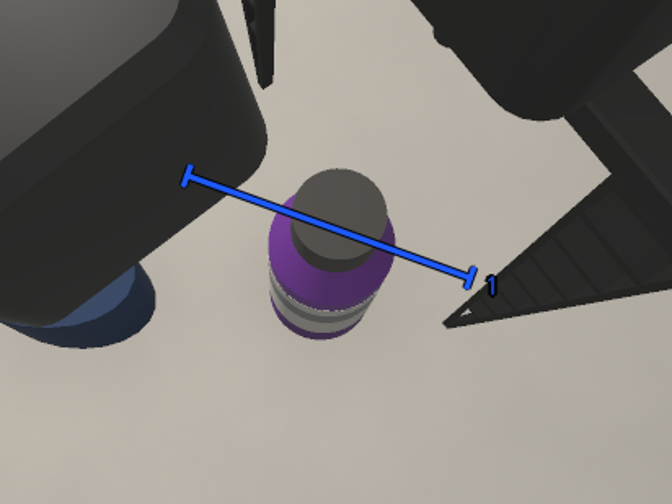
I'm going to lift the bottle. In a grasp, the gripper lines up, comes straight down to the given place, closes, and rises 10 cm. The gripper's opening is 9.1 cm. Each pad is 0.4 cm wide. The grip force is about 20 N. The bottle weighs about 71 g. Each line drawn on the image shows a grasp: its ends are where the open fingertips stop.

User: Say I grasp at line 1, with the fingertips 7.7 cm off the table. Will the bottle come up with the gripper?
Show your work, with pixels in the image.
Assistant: Open fingertips: (187, 175) and (470, 277)
Way in: clear.
The fingers overlap it by 0.7 cm from their tips.
Width at the pads: 2.7 cm
Once gripped, the pads press on it head-on.
Weight: about 71 g
Center of mass: (326, 263), 0.2 cm horizontally from the middle of where it's gripped
The pads can hold that.
Answer: Yes
